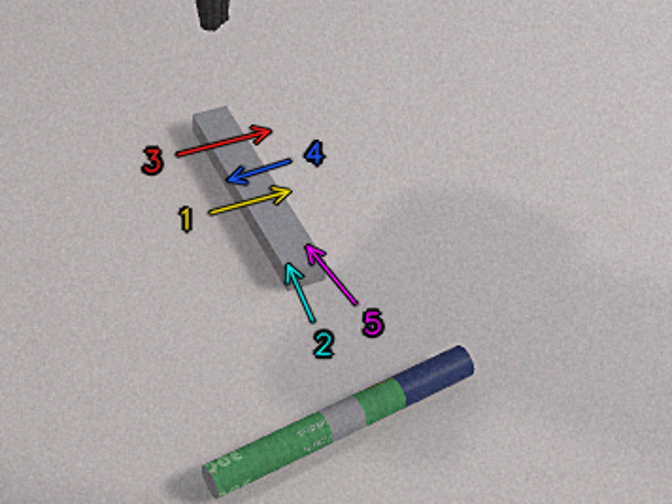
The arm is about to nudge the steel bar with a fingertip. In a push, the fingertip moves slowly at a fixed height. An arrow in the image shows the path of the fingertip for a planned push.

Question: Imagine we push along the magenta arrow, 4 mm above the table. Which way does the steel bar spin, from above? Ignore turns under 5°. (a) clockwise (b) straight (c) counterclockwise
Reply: b
